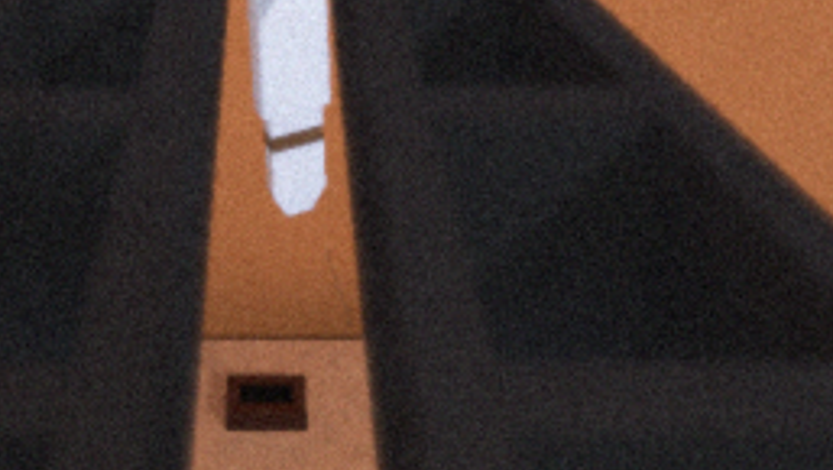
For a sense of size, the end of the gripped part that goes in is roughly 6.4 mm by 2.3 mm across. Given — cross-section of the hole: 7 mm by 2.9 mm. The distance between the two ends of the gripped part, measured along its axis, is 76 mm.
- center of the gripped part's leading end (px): (297, 209)
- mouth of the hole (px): (266, 393)
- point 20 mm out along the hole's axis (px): (264, 265)
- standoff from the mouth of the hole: 29.7 mm
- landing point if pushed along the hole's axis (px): (298, 406)
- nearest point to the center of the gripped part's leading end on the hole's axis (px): (263, 198)
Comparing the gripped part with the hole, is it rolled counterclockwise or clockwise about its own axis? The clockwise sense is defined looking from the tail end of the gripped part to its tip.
counterclockwise
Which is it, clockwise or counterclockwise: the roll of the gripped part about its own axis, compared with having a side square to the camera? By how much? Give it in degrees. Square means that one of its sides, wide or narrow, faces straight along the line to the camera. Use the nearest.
counterclockwise, 21°
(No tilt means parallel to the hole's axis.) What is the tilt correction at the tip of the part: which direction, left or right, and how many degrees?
Left, 2°
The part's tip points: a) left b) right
b
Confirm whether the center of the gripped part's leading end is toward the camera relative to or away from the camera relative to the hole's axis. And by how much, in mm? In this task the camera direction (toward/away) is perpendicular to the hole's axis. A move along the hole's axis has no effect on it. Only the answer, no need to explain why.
toward, 2.1 mm
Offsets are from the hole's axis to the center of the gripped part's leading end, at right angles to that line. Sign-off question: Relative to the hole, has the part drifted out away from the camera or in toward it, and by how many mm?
In toward the camera, 2.1 mm
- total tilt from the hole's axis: 3°
